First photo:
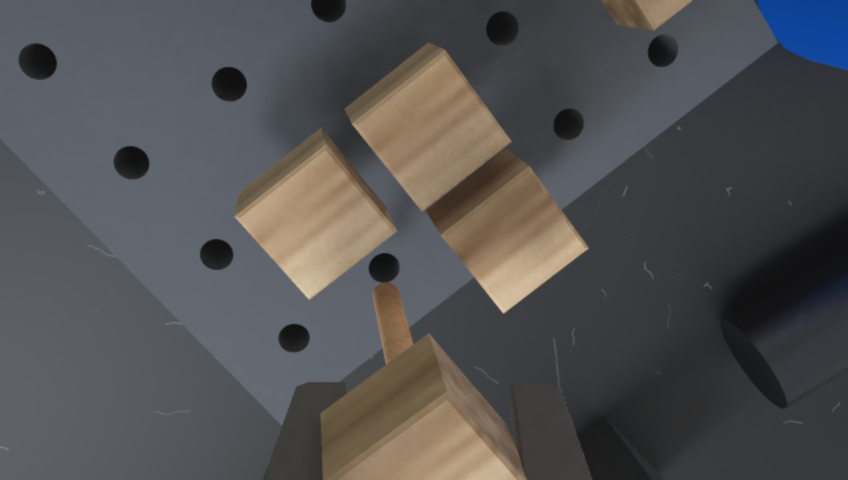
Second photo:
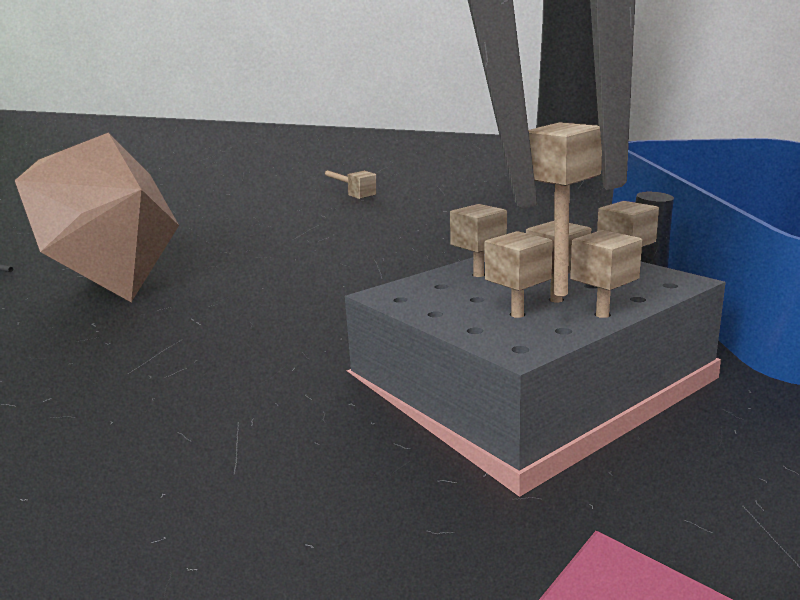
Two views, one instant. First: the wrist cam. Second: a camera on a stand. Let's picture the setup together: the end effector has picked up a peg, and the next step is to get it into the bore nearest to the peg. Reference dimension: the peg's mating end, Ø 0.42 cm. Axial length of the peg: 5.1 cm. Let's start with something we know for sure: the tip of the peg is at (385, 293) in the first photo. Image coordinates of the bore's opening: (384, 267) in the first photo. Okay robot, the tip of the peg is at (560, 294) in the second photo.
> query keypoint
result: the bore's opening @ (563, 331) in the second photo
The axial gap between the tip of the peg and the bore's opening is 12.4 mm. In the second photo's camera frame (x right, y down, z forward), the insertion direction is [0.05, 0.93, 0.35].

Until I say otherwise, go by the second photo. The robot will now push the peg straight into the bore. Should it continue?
No. Swing the peg's back end 2° farther from the camera, pivoting on its tip. Move the peg 1.2 mm right. Then push it straight in.
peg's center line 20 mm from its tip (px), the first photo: (399, 350)
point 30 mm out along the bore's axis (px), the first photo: (409, 338)
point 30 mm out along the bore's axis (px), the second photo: (566, 240)
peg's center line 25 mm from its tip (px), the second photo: (561, 217)
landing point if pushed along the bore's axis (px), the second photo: (559, 331)
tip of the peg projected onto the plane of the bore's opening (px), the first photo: (377, 268)
